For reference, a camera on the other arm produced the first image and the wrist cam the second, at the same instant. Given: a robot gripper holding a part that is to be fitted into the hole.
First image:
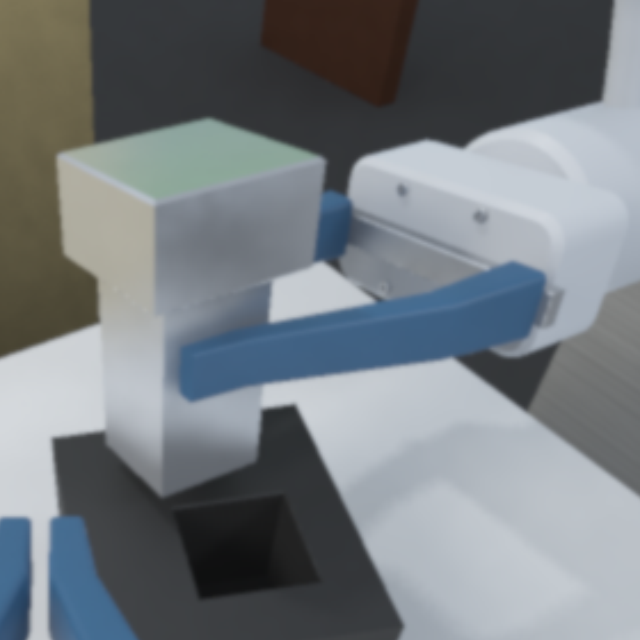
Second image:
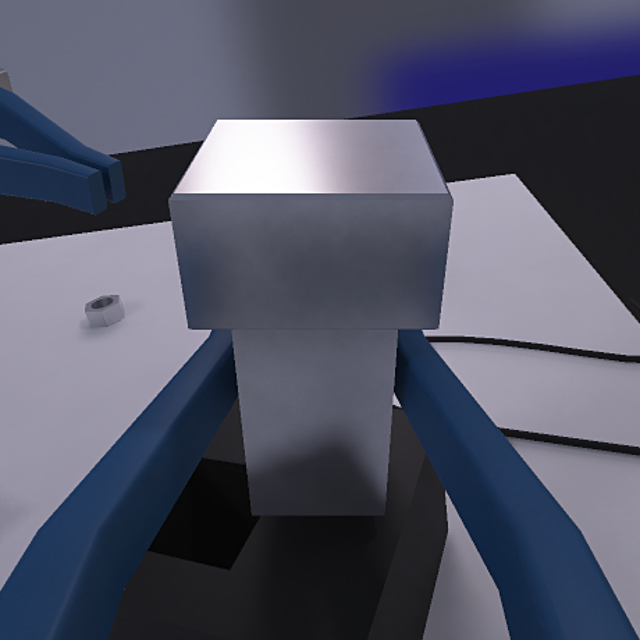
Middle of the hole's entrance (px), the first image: (243, 543)
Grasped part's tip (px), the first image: (179, 454)
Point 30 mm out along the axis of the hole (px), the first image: (254, 480)
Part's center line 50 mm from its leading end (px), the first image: (181, 323)
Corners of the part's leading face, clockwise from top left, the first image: (110, 446), (193, 416), (251, 463), (163, 497)
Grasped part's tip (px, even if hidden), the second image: (319, 467)
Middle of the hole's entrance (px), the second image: (205, 504)
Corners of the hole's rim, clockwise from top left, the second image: (187, 454), (285, 469), (229, 568), (118, 542)
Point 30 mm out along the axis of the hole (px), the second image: (180, 433)
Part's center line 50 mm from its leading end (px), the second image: (317, 336)
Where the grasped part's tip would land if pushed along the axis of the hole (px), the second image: (324, 489)
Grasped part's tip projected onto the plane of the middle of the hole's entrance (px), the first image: (178, 473)

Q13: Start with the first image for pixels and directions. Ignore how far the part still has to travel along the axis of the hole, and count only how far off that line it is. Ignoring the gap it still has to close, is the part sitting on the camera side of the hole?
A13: No

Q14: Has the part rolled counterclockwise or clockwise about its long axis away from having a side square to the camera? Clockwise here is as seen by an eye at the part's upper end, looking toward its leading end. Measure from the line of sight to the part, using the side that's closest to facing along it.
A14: Counterclockwise

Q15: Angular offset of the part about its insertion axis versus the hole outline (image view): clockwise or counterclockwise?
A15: counterclockwise

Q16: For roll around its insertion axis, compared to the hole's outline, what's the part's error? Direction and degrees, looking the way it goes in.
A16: Counterclockwise 20.0°

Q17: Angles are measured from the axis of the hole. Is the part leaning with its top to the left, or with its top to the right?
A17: Top to the left

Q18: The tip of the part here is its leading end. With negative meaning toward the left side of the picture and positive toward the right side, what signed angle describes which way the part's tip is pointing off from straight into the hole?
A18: +2.5°

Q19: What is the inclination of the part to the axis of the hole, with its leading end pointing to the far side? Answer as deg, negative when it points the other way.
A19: -9.1

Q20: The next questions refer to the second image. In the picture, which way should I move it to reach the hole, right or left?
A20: left

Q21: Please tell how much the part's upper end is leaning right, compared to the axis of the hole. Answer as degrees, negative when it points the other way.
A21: 7.2
